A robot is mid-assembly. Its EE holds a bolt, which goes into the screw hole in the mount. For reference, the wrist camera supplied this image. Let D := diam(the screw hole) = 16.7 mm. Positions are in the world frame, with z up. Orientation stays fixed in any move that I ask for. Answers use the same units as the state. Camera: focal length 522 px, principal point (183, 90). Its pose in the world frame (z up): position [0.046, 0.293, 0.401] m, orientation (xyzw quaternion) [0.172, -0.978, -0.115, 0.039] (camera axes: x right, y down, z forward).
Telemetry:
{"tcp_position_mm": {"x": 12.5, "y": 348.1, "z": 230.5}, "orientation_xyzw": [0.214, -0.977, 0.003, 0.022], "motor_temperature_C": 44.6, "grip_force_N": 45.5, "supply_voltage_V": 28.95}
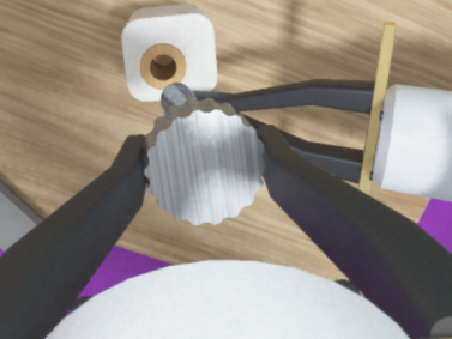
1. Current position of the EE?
{"x": 12.5, "y": 348.1, "z": 230.5}
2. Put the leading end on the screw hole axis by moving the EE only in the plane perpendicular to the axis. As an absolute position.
{"x": 18.3, "y": 350.9, "z": 230.5}
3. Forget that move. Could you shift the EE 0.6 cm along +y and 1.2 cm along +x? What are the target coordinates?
{"x": 24.5, "y": 354.1, "z": 230.5}
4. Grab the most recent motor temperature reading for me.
44.6 C
